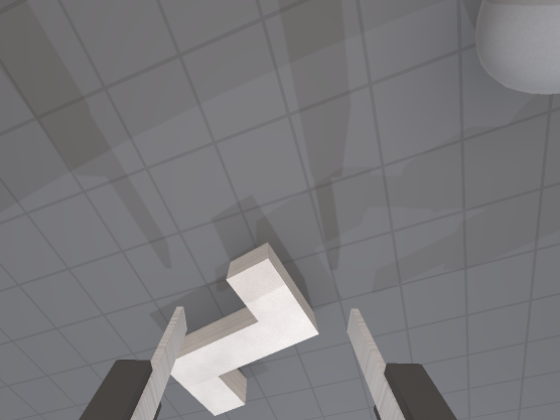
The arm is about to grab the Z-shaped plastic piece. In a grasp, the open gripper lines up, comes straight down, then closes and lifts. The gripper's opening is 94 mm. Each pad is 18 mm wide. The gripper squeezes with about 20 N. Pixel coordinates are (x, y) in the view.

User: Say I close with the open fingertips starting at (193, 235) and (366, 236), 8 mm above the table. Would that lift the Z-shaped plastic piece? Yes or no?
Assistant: No
